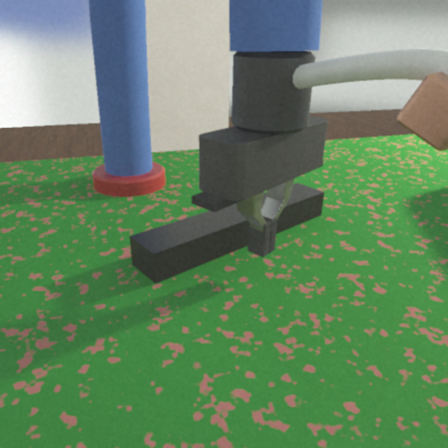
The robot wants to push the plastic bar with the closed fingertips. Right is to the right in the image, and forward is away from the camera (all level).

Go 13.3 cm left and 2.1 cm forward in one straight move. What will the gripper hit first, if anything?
The plastic bar
